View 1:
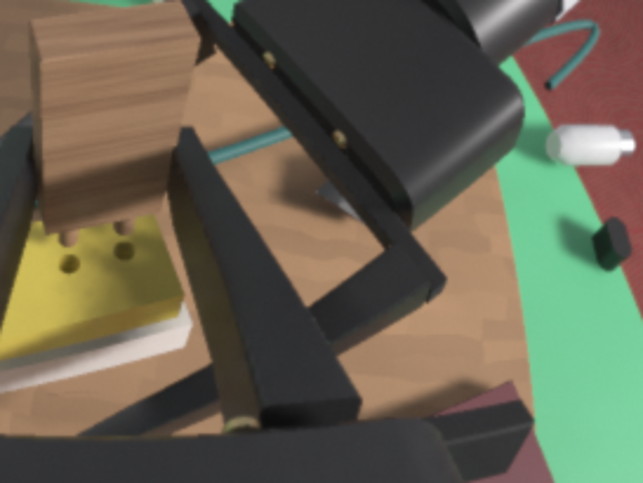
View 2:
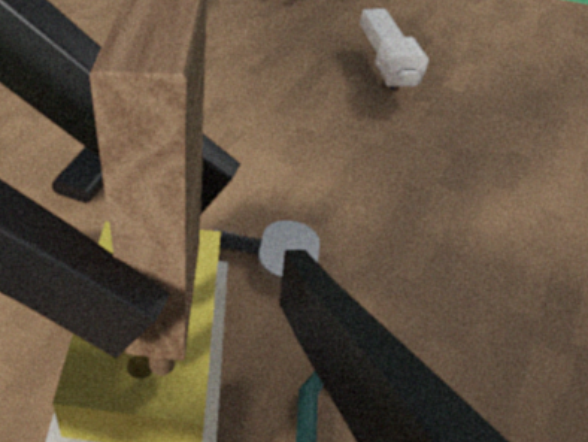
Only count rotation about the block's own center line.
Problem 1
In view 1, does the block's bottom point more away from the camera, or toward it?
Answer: Away

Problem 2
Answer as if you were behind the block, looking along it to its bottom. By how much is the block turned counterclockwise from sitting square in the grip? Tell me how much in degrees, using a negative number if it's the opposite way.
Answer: 15

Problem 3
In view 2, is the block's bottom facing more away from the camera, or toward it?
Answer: Away

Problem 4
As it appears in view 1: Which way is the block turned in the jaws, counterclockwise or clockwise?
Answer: Counterclockwise
